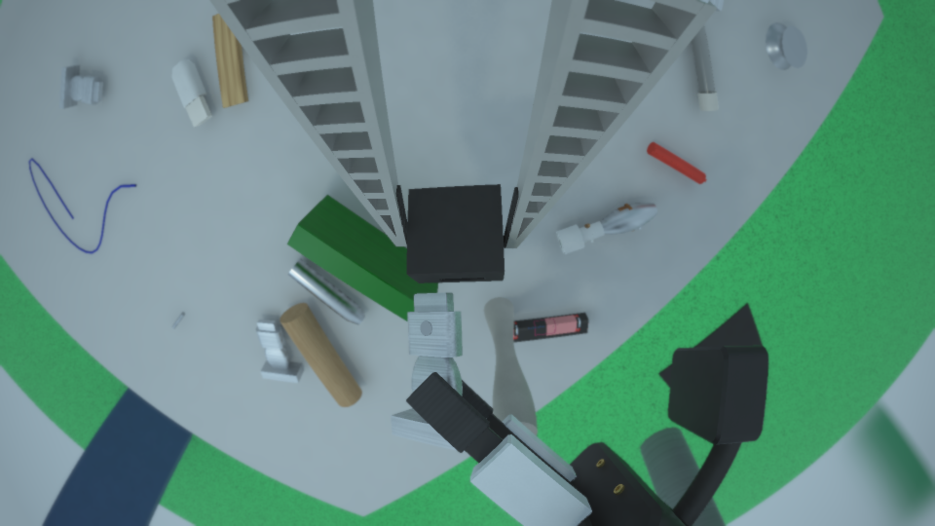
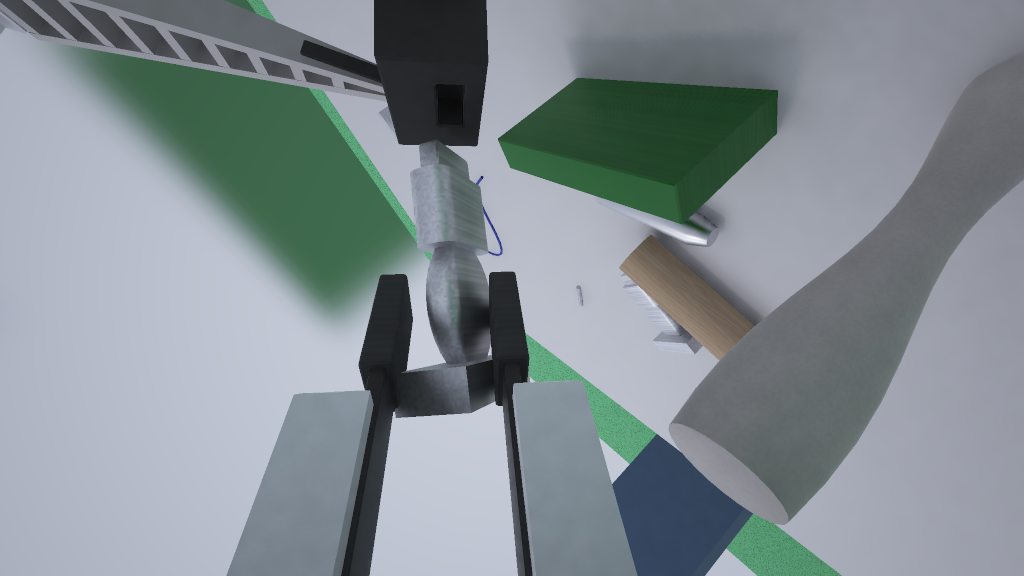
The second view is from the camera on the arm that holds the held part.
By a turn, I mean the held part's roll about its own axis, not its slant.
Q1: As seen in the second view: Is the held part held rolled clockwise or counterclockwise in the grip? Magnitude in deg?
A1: 26° counterclockwise
